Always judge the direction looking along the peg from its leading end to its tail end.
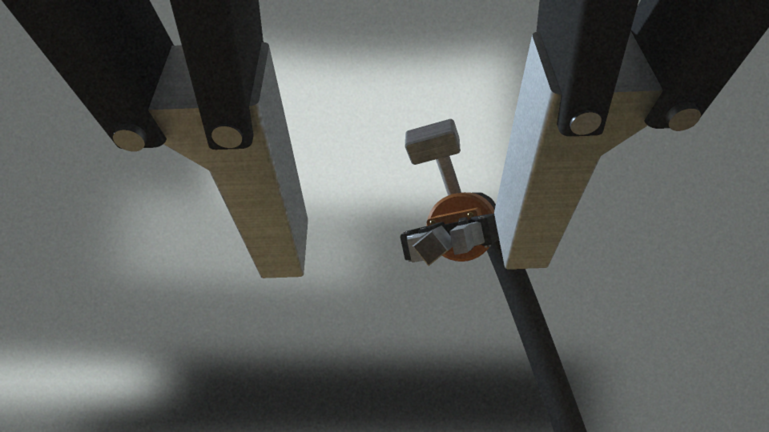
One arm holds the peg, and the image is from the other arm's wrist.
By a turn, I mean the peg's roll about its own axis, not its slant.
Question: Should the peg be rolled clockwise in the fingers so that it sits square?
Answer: yes
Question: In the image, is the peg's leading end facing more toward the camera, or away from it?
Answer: toward
